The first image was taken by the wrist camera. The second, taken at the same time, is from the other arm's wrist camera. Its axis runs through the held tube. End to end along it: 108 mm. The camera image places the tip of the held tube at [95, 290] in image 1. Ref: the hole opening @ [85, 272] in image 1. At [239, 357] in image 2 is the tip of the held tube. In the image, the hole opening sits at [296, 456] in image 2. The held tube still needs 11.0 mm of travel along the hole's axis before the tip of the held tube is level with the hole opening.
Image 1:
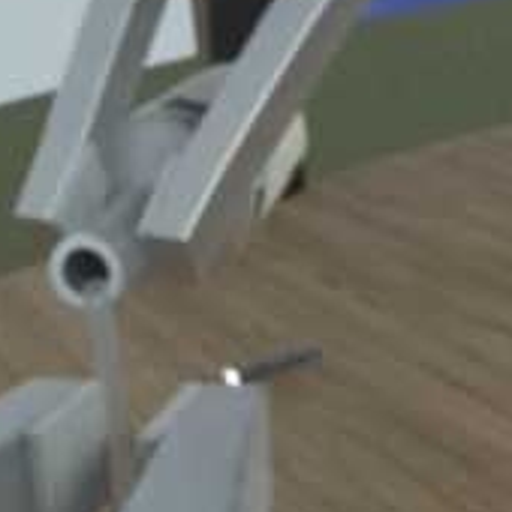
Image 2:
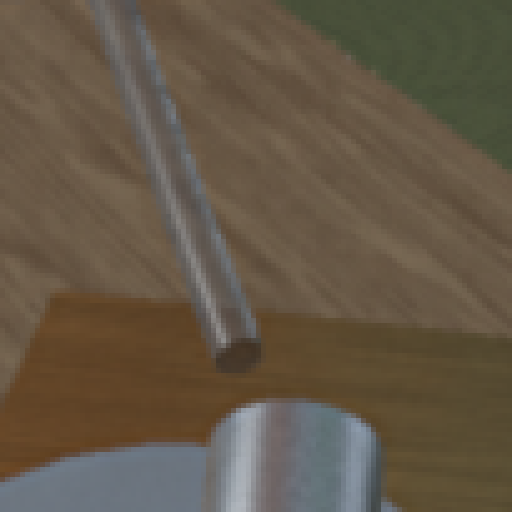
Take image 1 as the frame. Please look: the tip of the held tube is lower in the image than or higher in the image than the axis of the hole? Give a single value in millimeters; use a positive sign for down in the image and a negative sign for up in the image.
-0.1
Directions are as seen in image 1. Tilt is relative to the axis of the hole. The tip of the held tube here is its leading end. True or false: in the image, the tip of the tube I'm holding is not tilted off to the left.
False
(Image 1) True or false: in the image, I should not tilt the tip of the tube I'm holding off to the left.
True
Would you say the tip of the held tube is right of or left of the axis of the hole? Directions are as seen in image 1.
Right
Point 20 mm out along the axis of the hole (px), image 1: [48, 307]
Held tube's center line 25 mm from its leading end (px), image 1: [102, 338]
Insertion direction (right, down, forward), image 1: [0.03, -0.38, 0.92]
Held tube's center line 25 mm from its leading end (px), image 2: [172, 176]
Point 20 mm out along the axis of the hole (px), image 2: [315, 281]
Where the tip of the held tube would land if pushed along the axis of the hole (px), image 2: [226, 456]
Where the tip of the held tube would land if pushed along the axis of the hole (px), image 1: [114, 271]
